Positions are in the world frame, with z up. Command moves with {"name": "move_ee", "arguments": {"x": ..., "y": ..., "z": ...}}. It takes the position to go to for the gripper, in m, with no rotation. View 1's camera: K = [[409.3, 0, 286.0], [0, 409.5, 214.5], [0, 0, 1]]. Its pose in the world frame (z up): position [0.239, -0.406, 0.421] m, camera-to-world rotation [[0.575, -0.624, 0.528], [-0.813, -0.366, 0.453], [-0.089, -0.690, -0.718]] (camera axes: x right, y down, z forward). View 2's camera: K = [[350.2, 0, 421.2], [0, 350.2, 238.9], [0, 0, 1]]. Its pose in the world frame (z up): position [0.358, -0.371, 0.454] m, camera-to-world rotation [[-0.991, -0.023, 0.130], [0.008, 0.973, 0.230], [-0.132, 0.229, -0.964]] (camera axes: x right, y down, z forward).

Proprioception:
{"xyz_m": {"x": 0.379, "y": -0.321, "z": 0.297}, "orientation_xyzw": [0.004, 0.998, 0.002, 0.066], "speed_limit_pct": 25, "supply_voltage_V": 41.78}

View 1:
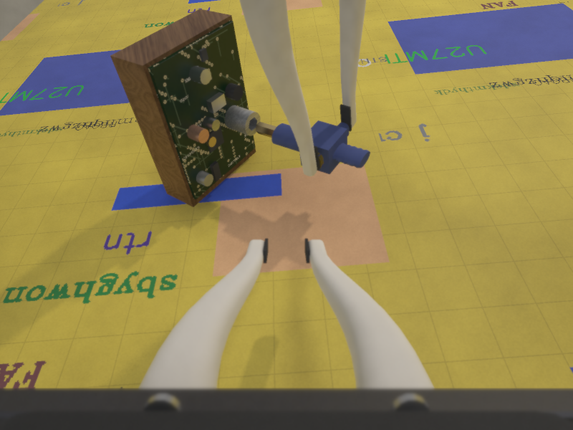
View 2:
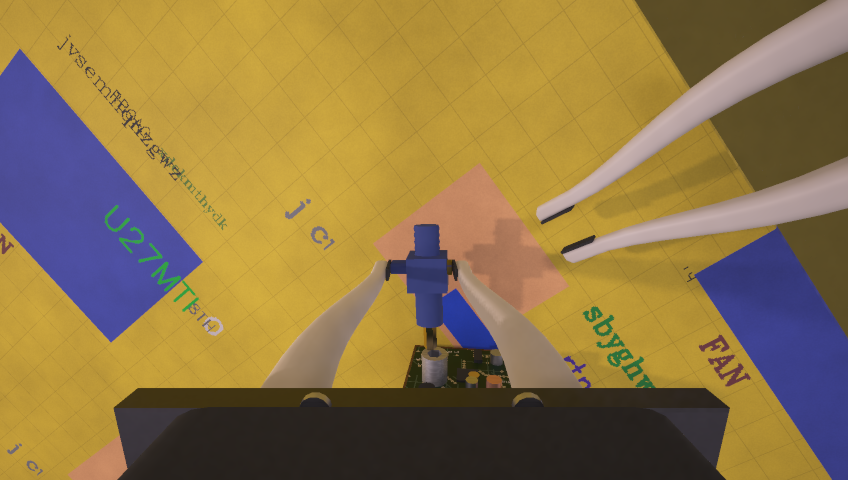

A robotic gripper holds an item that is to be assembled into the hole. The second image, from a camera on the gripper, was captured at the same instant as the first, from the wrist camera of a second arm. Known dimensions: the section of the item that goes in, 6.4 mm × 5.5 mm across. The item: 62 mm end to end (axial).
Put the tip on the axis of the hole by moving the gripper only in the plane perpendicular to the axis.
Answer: {"name": "move_ee", "arguments": {"x": 0.377, "y": -0.321, "z": 0.300}}
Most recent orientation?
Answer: [0.004, 0.998, 0.002, 0.066]
